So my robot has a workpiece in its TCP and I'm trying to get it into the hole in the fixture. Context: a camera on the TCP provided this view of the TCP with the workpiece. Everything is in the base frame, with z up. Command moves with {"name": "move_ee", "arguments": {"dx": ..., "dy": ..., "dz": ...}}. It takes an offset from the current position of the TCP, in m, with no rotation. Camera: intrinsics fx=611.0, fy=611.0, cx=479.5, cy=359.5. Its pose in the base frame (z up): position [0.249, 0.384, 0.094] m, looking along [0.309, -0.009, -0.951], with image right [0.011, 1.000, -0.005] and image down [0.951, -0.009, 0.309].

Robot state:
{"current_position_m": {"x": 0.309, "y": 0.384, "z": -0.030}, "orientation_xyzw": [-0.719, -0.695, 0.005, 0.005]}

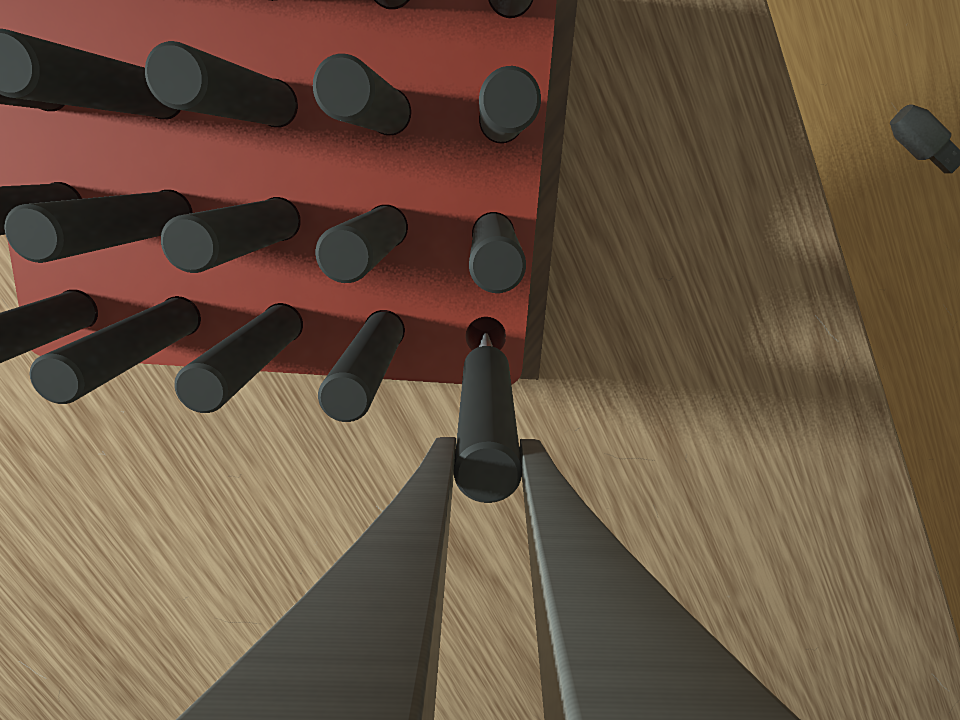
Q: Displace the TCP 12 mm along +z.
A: {"name": "move_ee", "arguments": {"dx": 0.000, "dy": 0.000, "dz": 0.012}}
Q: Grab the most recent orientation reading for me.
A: [-0.719, -0.695, 0.005, 0.005]
